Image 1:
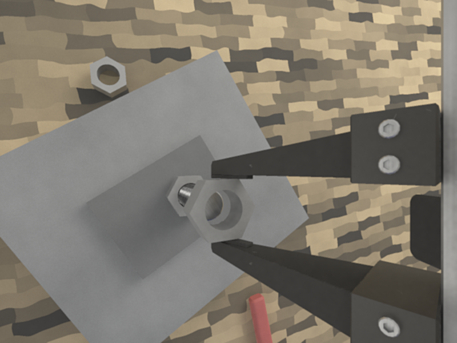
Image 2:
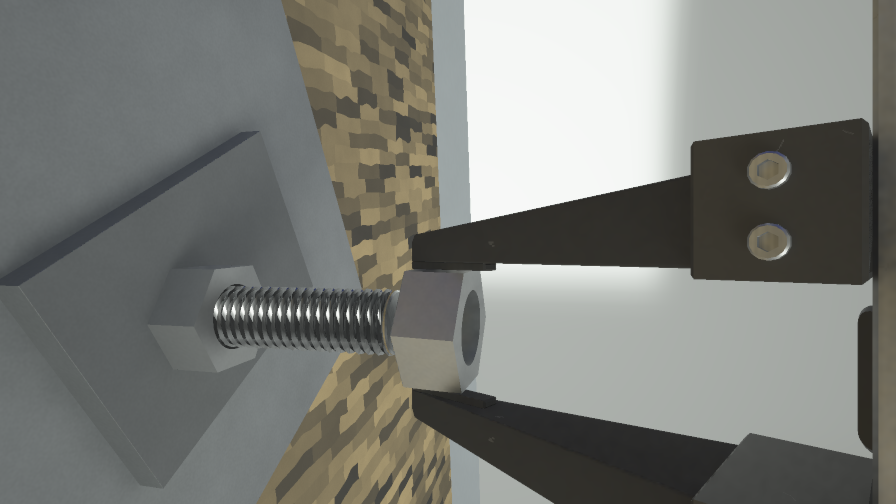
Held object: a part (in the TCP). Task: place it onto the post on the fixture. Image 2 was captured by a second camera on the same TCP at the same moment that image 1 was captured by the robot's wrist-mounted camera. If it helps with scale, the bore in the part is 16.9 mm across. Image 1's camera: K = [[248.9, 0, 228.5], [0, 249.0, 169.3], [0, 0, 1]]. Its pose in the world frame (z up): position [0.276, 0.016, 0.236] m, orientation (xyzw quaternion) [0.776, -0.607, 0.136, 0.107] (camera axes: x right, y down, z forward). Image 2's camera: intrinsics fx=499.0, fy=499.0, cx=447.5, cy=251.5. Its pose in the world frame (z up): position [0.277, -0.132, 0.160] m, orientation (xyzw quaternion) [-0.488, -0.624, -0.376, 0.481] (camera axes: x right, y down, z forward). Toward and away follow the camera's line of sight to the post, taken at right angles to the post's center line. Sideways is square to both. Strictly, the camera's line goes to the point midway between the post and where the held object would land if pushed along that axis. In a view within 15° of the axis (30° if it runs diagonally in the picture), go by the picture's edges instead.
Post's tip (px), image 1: (208, 204)
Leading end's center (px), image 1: (213, 206)
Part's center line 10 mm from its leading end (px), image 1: (221, 208)
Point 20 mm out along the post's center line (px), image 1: (221, 211)
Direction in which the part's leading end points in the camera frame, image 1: [-0.38, 0.03, 0.93]
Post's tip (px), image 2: (398, 322)
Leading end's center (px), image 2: (414, 323)
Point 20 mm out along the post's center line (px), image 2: (480, 325)
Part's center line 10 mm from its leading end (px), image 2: (456, 326)
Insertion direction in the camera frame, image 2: [-0.97, 0.00, 0.25]
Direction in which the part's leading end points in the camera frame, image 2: [-0.96, -0.03, 0.29]
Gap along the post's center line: 5 mm
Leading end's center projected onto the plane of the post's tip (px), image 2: (396, 322)
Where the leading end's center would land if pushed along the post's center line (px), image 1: (211, 205)
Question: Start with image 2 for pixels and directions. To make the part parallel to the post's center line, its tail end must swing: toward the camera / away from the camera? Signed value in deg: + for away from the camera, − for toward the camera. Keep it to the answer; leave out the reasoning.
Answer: 2
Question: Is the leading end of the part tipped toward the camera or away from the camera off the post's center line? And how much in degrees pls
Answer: 2° away
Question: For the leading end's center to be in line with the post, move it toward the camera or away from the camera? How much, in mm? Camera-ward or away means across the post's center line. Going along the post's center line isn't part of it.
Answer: 1 mm away
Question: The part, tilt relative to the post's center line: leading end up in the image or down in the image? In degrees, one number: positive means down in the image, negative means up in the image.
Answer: -2
